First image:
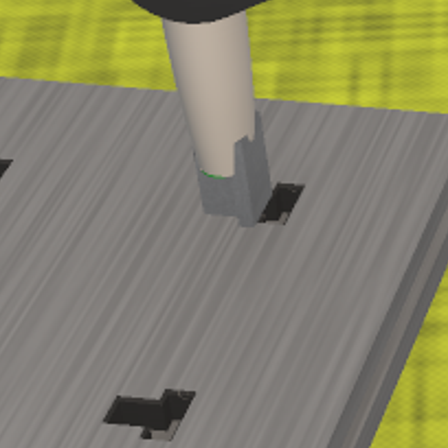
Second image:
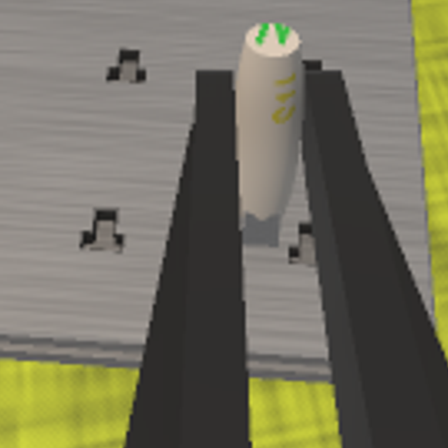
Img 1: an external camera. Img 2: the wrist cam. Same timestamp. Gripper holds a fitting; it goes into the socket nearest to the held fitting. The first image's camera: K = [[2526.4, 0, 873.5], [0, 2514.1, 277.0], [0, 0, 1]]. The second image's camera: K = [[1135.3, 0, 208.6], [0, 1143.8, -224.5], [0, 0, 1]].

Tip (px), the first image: (236, 209)
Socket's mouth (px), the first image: (261, 201)
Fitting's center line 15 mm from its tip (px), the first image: (208, 44)
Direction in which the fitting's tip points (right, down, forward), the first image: [-0.02, 0.80, 0.60]
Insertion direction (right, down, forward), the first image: [-0.02, 0.80, 0.60]
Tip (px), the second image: (260, 229)
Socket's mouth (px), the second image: (311, 243)
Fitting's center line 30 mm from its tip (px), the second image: (269, 92)
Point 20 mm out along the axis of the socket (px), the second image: (321, 160)
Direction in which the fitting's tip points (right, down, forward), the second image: [0.00, 0.75, 0.66]
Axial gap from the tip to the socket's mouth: 3.9 mm
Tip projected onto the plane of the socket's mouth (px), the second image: (260, 244)
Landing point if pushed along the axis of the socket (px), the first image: (242, 249)
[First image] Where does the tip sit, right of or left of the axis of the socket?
Left
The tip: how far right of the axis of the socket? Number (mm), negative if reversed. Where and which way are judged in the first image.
-2.0
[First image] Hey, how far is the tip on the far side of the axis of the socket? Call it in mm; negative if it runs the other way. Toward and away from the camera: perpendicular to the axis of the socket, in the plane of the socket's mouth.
-6.2
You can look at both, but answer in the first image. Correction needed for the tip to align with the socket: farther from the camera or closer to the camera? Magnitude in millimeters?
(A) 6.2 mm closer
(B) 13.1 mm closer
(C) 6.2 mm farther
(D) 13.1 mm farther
C
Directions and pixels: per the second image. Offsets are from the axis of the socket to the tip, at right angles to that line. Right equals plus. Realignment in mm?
6.4 mm
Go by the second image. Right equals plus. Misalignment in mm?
-6.4 mm
